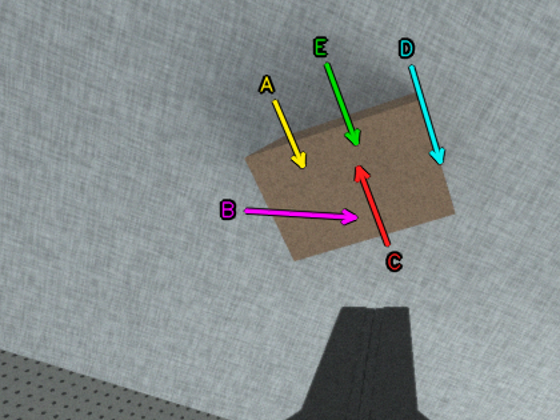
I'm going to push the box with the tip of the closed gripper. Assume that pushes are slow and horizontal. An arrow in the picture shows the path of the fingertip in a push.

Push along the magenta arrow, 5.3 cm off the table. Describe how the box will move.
It slides, and turns counterclockwise by about 20° (seen from above).
